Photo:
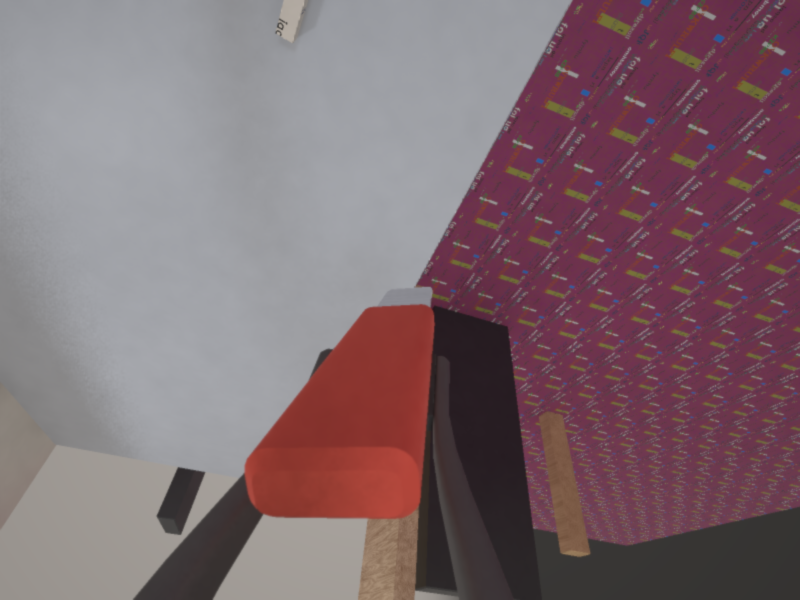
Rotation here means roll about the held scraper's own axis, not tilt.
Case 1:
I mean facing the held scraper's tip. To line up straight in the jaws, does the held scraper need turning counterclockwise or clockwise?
counterclockwise
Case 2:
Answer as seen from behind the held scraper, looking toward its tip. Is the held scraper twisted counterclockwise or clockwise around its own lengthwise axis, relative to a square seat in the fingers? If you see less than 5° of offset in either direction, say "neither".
counterclockwise
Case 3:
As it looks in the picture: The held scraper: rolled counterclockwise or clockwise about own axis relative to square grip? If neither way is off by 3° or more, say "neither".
counterclockwise
